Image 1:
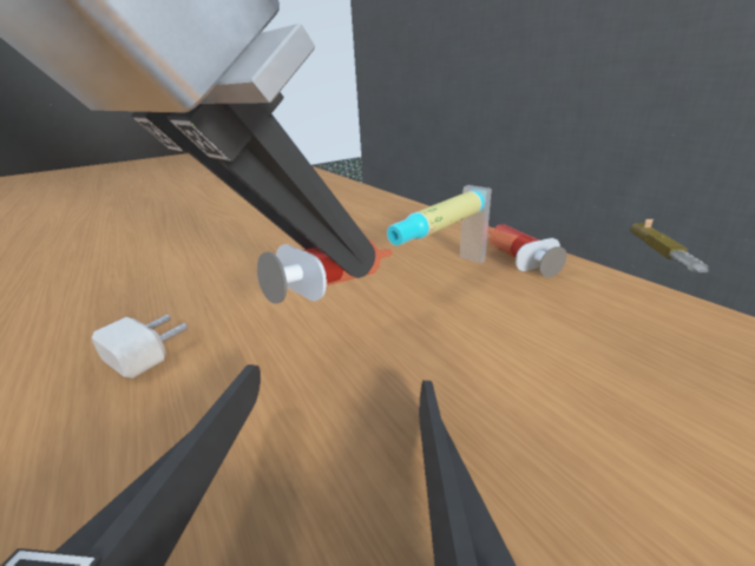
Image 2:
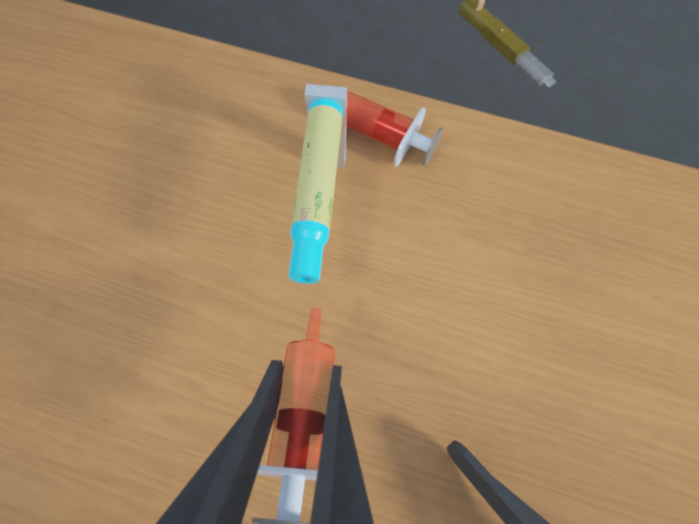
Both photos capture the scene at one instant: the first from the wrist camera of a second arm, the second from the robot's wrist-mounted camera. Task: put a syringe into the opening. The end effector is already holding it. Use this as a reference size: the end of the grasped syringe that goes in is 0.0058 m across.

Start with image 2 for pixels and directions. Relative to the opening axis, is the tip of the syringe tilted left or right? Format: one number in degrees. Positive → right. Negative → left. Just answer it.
+1
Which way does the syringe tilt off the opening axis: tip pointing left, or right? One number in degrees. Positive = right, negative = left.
+1
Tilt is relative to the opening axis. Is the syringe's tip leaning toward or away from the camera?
It's leaning away from the camera.
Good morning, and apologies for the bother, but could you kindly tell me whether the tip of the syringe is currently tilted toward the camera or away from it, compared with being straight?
Away
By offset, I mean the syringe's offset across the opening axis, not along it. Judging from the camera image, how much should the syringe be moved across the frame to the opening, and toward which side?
6.9 mm toward the left
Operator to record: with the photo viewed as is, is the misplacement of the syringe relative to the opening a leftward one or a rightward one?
Rightward
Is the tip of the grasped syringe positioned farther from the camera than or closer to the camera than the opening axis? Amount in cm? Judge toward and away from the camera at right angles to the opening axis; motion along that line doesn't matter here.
0.47 cm farther
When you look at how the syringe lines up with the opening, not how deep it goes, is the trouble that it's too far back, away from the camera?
Yes
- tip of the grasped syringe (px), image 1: [389, 252]
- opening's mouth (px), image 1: [394, 235]
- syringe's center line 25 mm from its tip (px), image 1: [358, 259]
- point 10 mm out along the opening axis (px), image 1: [383, 240]
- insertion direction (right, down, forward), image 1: [0.70, -0.37, 0.61]
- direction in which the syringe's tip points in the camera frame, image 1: [0.70, -0.20, 0.68]
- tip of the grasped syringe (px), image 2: [316, 309]
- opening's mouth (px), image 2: [303, 279]
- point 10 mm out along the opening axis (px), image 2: [300, 301]
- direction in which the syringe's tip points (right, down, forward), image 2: [0.08, -0.85, 0.52]
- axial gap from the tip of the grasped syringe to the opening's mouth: 1.16 cm
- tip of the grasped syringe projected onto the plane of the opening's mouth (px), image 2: [319, 284]
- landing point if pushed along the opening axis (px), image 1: [402, 246]
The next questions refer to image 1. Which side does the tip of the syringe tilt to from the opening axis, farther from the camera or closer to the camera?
farther
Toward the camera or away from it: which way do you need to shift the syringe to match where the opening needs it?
Away
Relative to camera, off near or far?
Near
